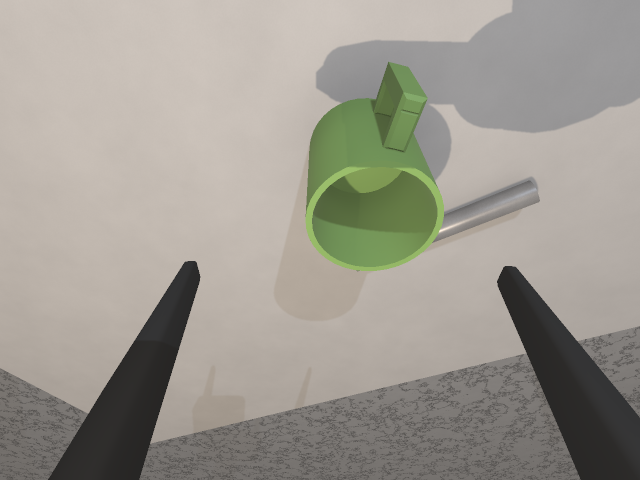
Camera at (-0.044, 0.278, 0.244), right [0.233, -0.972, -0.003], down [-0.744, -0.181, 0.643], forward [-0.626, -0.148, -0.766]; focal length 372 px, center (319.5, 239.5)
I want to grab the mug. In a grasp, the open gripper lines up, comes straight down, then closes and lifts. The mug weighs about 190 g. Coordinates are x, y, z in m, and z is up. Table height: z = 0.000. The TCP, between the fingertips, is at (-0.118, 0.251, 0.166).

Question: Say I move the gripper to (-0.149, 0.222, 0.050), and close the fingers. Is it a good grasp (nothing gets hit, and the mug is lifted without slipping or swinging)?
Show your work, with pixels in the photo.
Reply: Open fingertips: (296, 176) and (445, 179)
Their height above the table: 0.050 m
Way in: clear.
The fingers overlap it by 0.034 m from their tips.
Width at the pads: 0.073 m
Once gripped, the pads press on it about 10° from head-on.
Weight: about 190 g
Center of mass: (368, 168), 0.002 m horizontally from the middle of where it's gripped
The pads can hold that.
Answer: Yes.

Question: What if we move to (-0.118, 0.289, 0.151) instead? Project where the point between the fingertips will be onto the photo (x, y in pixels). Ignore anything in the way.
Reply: (231, 217)

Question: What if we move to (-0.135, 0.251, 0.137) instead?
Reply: (332, 249)

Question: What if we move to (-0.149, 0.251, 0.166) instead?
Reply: (324, 334)

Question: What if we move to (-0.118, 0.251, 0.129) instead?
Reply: (344, 200)
